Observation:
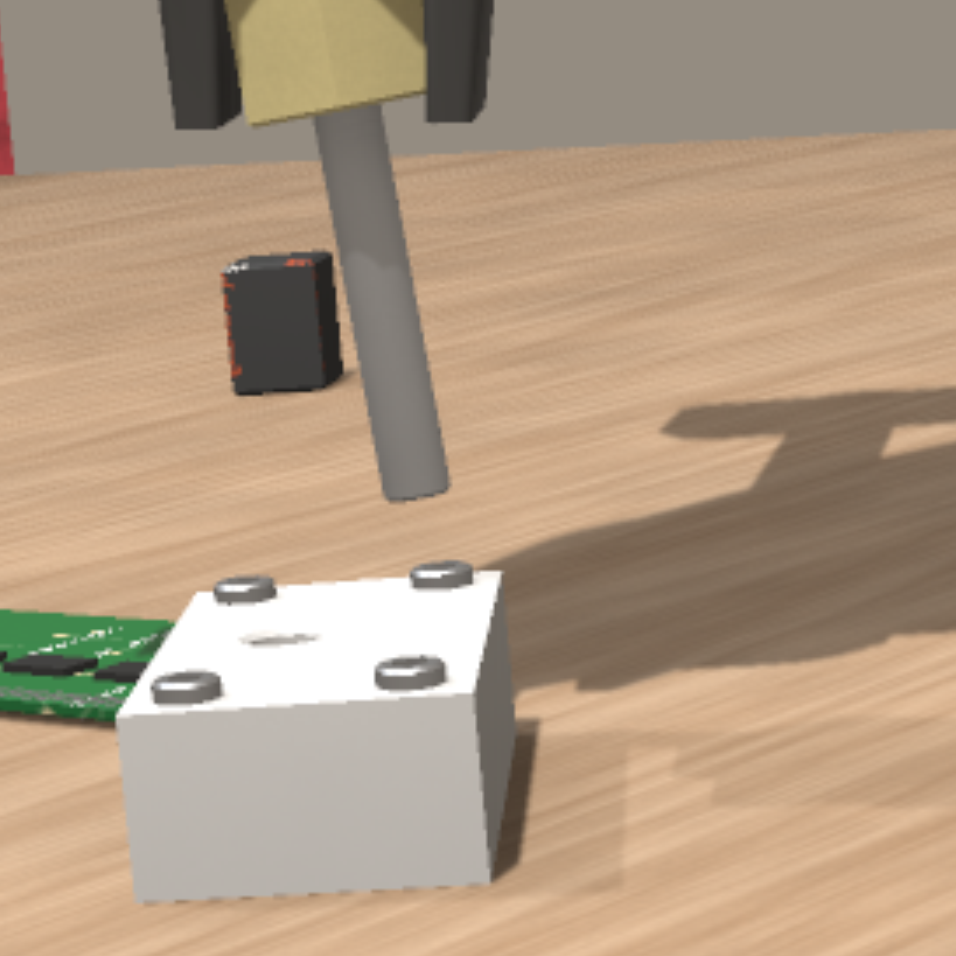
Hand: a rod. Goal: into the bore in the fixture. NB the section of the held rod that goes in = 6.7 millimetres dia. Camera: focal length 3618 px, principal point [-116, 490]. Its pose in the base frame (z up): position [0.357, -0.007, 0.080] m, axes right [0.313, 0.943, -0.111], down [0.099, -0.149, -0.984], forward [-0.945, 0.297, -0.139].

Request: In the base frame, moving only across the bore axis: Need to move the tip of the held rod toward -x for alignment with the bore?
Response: no

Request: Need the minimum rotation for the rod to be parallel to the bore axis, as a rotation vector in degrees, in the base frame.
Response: [-4, 4, 0]

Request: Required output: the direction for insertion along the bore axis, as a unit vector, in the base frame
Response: [0.00, 0.00, -1.00]

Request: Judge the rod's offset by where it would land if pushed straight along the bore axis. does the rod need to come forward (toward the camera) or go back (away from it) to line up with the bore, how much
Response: forward, 26 mm

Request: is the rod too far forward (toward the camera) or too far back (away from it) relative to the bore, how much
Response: too far back, 26 mm

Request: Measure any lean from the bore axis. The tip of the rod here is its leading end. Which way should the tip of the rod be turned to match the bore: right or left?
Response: Left

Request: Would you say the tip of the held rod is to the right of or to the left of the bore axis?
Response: right

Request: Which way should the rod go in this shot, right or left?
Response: It should go left.

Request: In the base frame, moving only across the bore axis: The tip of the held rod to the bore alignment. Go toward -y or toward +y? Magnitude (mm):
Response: 23 mm -y

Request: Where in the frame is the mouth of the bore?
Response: [284, 636]

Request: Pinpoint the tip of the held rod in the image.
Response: [418, 496]

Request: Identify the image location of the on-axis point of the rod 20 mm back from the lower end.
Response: [381, 297]

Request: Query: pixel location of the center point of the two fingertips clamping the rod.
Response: [331, 117]

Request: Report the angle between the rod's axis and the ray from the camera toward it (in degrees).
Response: 83.5

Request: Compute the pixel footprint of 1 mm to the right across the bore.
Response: 10.9

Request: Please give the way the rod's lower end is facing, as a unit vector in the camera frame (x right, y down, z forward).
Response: [0.19, 0.98, 0.08]

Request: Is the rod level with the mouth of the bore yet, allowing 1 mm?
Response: no

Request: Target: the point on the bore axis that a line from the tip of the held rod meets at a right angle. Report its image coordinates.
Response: [275, 553]
